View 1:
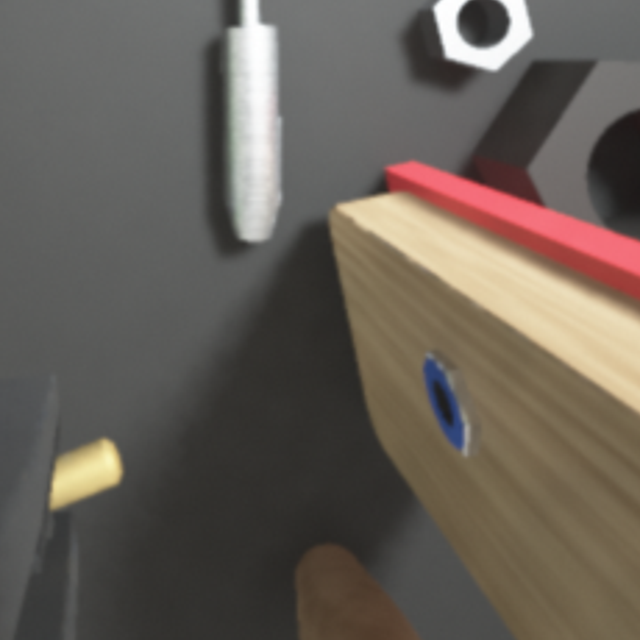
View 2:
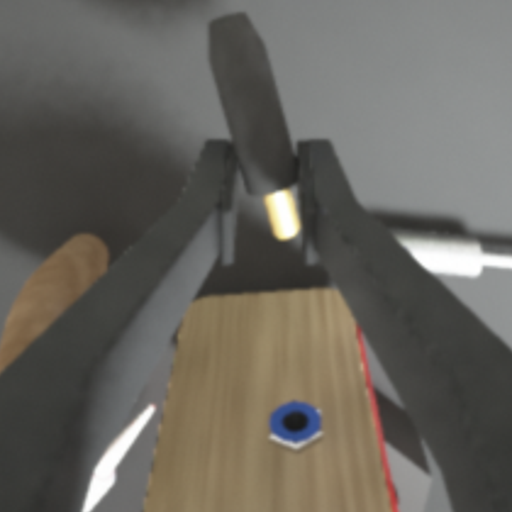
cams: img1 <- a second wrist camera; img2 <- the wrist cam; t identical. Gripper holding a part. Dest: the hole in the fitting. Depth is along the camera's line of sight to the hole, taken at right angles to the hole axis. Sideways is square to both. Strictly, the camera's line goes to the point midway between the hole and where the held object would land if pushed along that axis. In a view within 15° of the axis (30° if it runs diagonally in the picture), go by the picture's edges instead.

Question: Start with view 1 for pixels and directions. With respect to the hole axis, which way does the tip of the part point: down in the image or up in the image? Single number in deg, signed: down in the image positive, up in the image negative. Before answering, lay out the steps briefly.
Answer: Tip at x=116, y=458
10 mm back along its center line: x=44, y=487
If it were straight, that would be at x=39, y=474
The difference has a component of 13.9 px down in the image
At about 8.86 px/mm, that's 13.9 / 8.86 = 1.6 mm
Its tail end leans asin(1.6 / 10) = 9° that way, so its tip points up in the image
So: -9
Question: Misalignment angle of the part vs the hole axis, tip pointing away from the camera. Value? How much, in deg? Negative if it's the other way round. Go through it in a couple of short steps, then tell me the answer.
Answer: Tip at x=116, y=458
10 mm back along its center line: x=44, y=487
If it were straight, that would be at x=39, y=474
The difference has a component of 1.3 px away from the camera
At about 1.43 px/mm, that's 1.3 / 1.43 = 0.9 mm
Its tail end leans asin(0.9 / 10) = 5° that way, so its tip points toward the camera
So: -5
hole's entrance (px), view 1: x=443, y=402
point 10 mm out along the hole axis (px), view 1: x=366, y=418
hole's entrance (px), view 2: x=295, y=421
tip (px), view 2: x=287, y=232
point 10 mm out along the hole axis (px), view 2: x=291, y=378
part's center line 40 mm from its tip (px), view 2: x=234, y=42
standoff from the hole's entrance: 42.5 mm
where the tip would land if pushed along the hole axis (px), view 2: x=302, y=420
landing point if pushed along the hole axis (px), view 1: x=440, y=391
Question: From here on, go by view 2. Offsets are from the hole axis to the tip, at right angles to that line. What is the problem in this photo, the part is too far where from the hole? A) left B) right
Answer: B
